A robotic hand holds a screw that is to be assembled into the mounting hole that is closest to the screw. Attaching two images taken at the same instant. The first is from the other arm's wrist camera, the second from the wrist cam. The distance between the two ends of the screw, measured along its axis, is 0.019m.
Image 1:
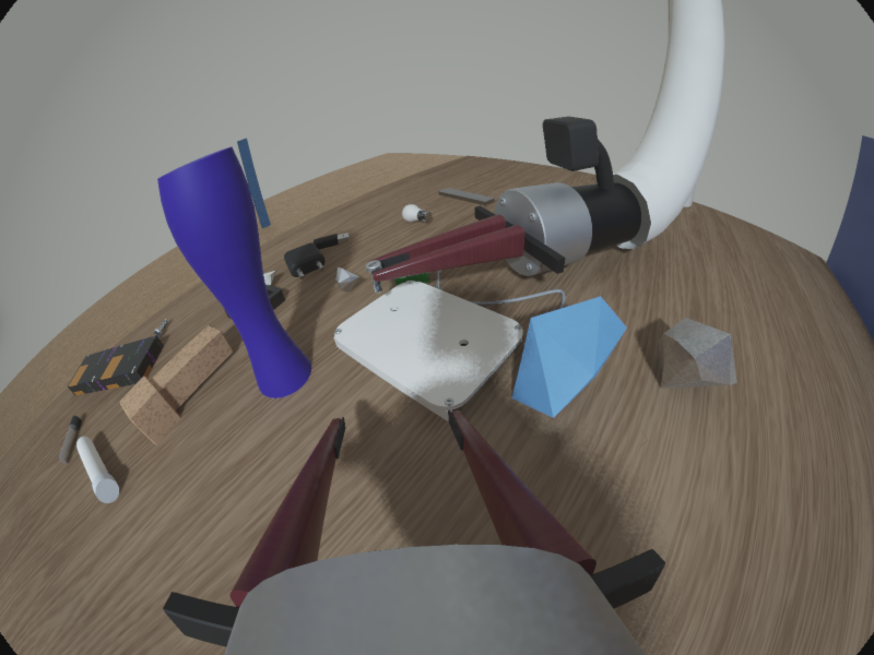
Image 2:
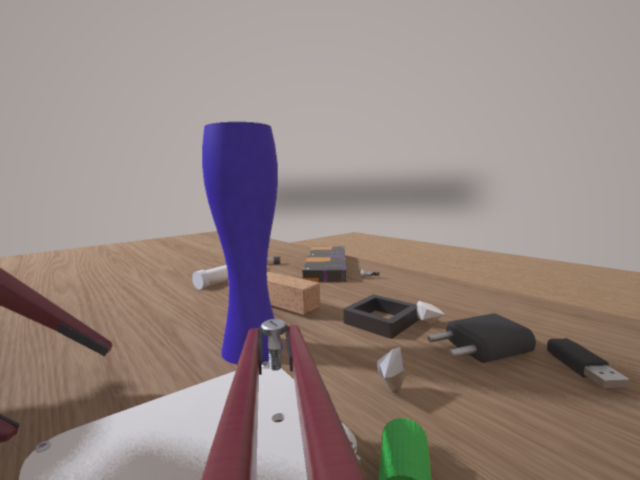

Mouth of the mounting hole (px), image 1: (394, 308)
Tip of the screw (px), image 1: (378, 290)
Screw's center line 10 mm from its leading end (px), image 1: (375, 277)
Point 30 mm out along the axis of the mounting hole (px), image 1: (386, 269)
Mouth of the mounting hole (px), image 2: (278, 417)
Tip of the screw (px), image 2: (275, 368)
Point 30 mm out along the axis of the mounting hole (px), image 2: (274, 346)
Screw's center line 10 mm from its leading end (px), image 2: (274, 345)
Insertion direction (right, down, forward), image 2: [0.03, 0.99, 0.16]
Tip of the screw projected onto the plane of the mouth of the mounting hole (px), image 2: (277, 405)
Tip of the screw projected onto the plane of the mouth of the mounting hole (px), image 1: (383, 312)
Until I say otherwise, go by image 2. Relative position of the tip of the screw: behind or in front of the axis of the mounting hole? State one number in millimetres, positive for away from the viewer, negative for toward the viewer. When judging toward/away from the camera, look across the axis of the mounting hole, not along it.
+7.4
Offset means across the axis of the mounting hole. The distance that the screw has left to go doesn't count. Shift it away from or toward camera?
Toward
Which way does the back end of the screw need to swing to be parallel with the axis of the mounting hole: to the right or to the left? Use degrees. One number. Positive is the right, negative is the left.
0
